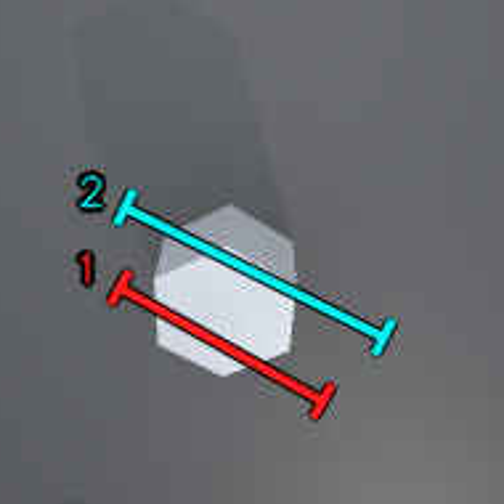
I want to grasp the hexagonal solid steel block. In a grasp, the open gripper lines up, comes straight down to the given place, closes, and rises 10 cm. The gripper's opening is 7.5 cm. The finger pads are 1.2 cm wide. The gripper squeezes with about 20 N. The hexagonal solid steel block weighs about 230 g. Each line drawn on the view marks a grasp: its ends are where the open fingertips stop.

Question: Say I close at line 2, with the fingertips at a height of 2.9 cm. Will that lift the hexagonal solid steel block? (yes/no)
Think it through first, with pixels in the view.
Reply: Open fingertips: [125, 207] and [383, 337]
Way in: clear.
Between the pads: nothing. They close 0.5 cm short of it.
Answer: no
